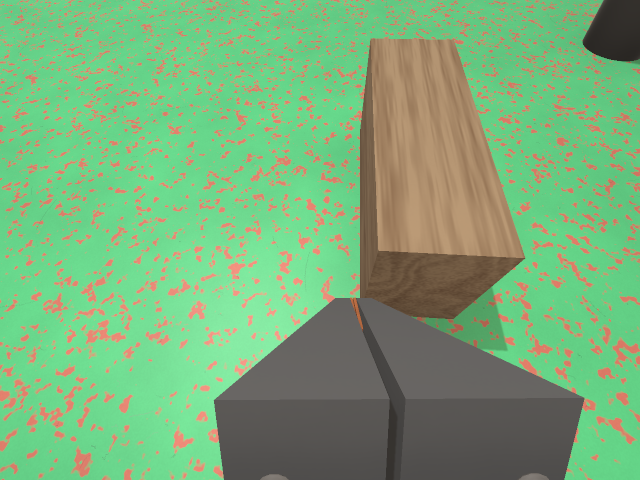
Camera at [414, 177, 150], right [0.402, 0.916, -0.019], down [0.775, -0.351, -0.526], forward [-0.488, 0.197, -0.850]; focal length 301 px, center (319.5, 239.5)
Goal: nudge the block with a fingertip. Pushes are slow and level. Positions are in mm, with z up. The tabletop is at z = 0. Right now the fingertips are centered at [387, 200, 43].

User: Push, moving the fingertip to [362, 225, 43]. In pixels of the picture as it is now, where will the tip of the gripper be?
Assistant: [380, 239]

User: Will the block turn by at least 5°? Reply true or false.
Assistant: false
